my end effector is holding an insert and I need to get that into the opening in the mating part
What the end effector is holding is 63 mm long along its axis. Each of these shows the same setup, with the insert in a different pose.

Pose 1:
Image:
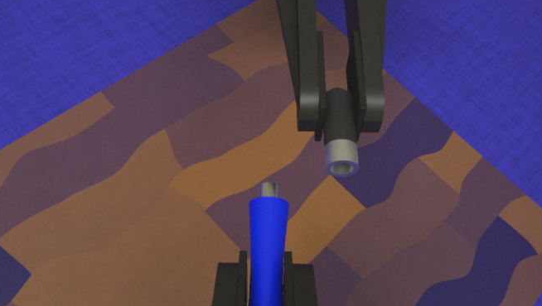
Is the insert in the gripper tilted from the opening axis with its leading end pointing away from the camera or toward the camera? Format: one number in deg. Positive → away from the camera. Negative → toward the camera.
-3

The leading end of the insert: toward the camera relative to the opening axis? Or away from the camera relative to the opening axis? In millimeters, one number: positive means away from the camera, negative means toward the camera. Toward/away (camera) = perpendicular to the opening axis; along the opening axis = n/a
7.1
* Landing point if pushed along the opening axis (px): (269, 183)

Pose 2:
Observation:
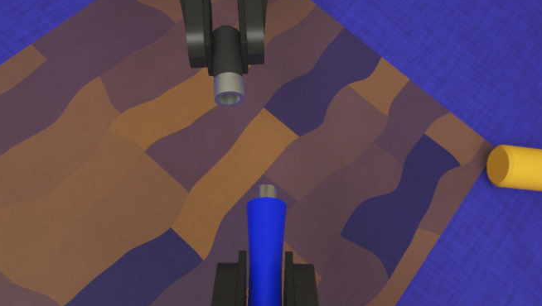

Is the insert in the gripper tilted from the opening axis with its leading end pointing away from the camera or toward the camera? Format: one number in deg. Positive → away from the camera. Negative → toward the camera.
7

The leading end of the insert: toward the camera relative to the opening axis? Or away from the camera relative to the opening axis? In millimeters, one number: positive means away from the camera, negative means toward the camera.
5.2
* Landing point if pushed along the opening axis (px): (259, 106)

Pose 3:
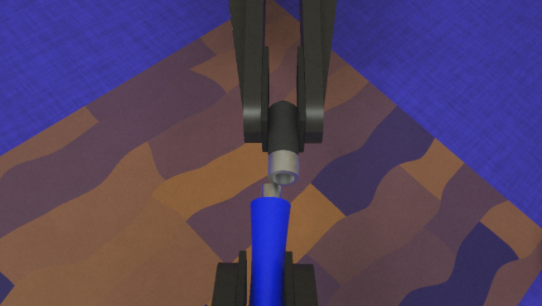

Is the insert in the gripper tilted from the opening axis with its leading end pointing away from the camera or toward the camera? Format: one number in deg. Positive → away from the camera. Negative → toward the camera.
-2

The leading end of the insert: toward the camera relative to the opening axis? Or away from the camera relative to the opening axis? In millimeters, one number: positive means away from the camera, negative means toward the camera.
2.5
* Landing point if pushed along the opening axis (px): (271, 183)

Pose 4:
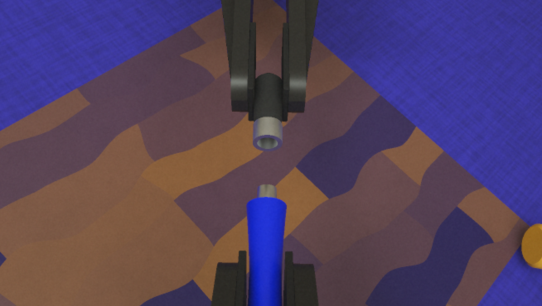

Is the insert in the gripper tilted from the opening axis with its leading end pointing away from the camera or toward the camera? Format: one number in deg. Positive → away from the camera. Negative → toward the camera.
0

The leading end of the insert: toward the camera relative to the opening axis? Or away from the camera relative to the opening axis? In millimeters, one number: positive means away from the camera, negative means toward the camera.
0.0
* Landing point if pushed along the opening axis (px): (267, 143)

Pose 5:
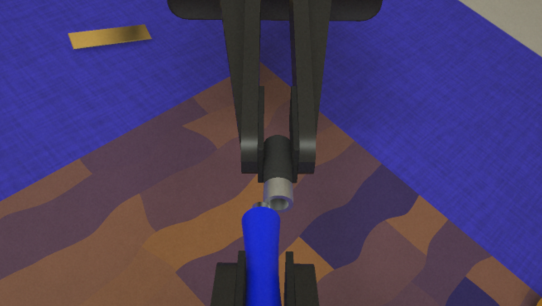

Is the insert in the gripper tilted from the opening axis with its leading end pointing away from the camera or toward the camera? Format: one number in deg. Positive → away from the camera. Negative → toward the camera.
15

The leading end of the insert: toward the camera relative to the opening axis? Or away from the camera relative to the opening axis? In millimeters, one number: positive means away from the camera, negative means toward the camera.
1.1
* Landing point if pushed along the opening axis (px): (260, 206)
